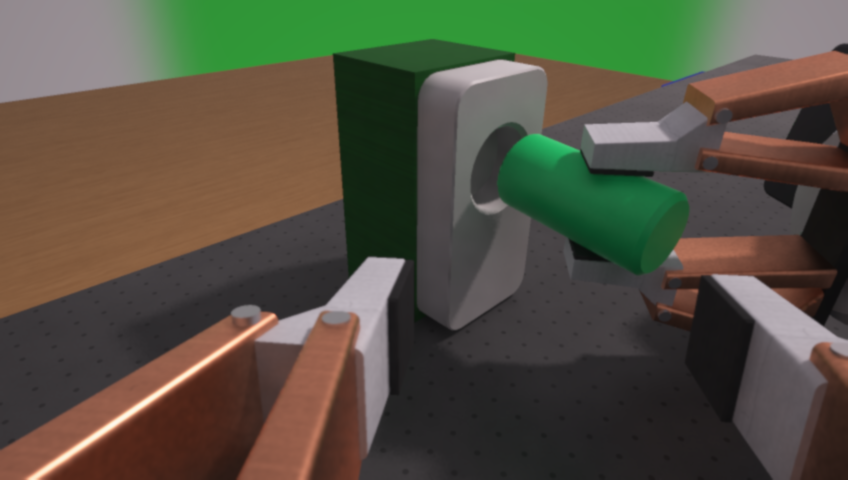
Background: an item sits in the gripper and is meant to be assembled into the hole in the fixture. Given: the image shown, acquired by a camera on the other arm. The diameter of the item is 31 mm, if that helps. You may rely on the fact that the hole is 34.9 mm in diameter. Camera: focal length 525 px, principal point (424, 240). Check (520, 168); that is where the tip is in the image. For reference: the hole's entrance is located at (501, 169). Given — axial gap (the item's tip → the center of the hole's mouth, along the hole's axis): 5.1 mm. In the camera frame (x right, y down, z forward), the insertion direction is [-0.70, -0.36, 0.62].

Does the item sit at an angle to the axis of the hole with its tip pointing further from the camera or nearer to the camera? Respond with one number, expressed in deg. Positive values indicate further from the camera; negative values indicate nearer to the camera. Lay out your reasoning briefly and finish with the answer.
If it were straight, the item would be seen about 58° from end-on
It's seen about 56° from end-on
Its rear end leans 58 - 56 = 2° nearer to the camera, so its tip points further from the camera
Final answer: 2
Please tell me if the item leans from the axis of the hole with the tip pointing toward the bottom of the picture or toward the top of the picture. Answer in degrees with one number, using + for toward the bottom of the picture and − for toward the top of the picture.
-6
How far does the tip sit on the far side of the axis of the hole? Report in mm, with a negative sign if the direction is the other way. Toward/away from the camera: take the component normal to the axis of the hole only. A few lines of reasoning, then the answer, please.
Tip at (520, 168), hole at (501, 169)
Gap along the axis ≈ 5.1 mm
Pushed straight in, it lands at (511, 165)
Its miss has a component of 7.3 px further from the camera
Scale that way ≈ 1.33 px/mm
Offset = 7.3 / 1.33 = 5.5 mm
Final answer: 5.5
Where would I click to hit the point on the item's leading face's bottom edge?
(507, 198)
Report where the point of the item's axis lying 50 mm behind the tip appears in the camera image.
(628, 219)
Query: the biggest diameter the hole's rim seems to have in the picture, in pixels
87 px
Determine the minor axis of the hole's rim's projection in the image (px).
47 px
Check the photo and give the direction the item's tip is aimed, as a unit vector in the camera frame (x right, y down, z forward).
[-0.63, -0.44, 0.64]
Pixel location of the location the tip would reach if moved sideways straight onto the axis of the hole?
(511, 173)
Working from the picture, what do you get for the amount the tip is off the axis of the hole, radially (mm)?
6.1 mm
